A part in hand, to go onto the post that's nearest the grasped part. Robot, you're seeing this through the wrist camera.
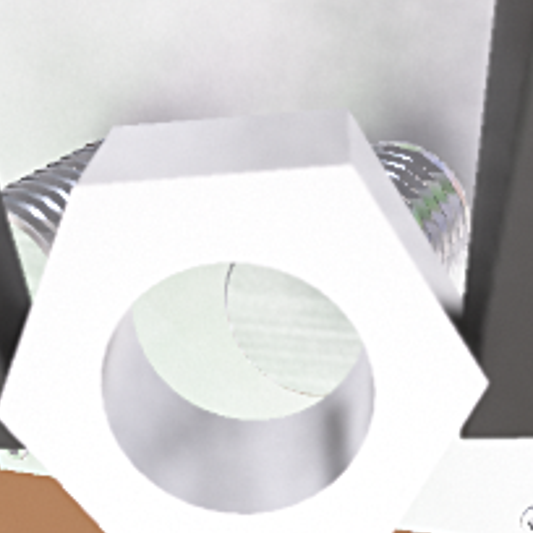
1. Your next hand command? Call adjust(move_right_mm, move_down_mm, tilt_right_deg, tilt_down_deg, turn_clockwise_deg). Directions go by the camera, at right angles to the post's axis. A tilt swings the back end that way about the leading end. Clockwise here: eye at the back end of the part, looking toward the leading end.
adjust(-2.2, 7.9, -21, 2, 0)
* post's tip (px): [304, 314]
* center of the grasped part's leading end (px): [250, 312]
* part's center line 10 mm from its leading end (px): [243, 360]
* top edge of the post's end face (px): [305, 228]
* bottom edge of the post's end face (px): [303, 392]
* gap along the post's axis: 18 mm
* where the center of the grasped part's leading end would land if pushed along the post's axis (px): [325, 243]
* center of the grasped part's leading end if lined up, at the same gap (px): [231, 389]
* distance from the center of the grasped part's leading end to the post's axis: 8 mm
